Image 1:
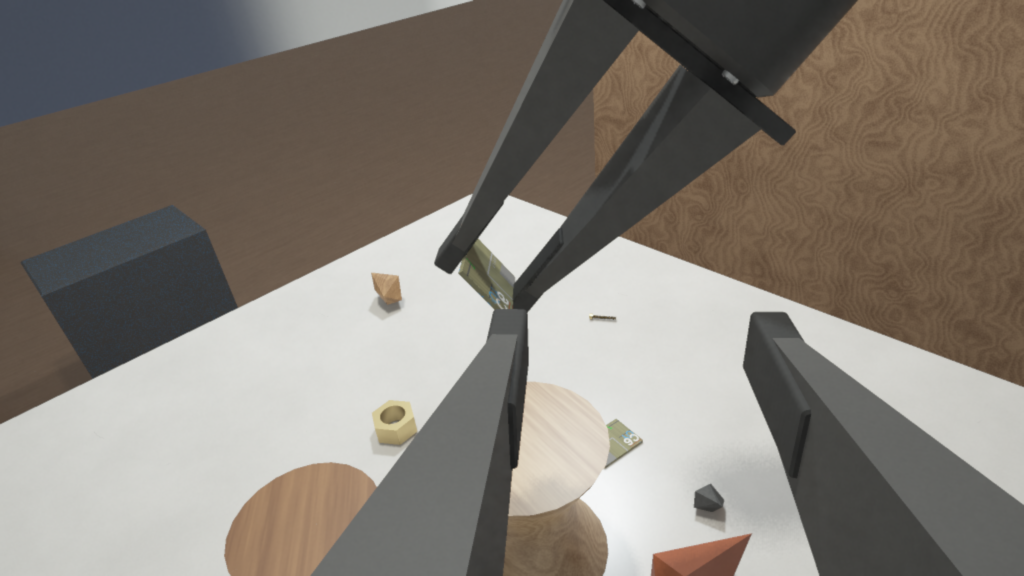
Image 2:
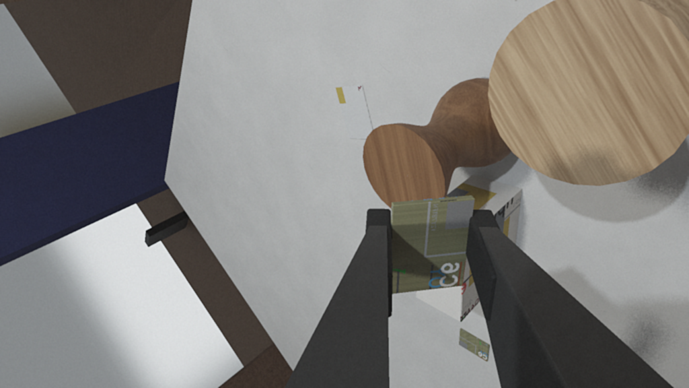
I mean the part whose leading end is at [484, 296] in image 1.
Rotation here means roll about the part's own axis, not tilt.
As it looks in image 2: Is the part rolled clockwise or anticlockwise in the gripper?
Anticlockwise
